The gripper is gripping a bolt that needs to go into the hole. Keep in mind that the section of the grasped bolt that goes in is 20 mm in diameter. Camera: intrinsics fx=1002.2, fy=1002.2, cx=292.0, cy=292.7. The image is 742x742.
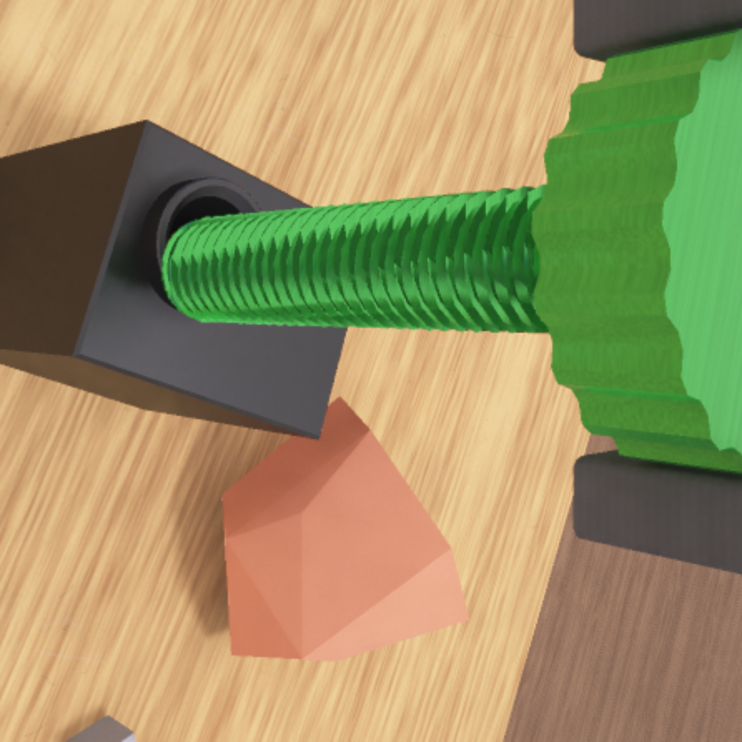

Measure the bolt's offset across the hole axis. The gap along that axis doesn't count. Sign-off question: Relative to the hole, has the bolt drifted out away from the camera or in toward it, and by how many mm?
In toward the camera, 11.0 mm
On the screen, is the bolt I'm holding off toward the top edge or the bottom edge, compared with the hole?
bottom
